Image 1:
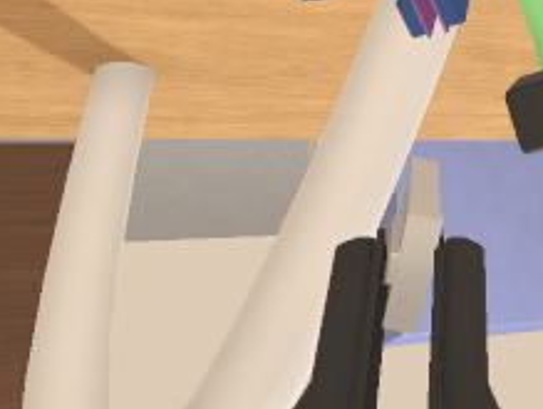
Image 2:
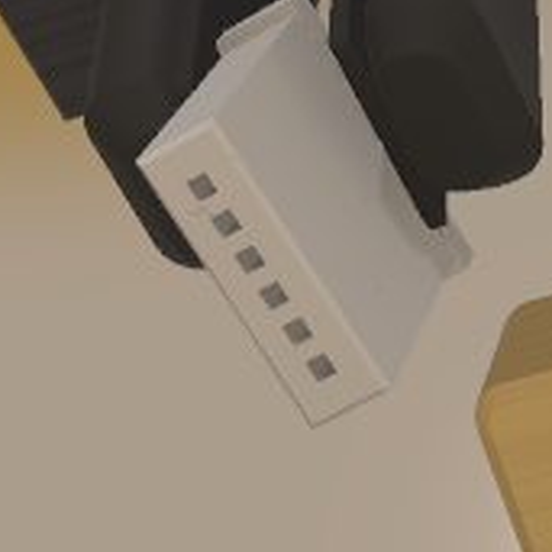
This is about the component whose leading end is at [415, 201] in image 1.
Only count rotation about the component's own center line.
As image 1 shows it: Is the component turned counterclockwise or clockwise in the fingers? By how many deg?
13° clockwise

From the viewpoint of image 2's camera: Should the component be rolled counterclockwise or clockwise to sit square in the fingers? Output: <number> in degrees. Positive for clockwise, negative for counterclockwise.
+13

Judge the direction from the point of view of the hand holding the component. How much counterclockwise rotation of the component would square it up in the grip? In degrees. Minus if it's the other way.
+13
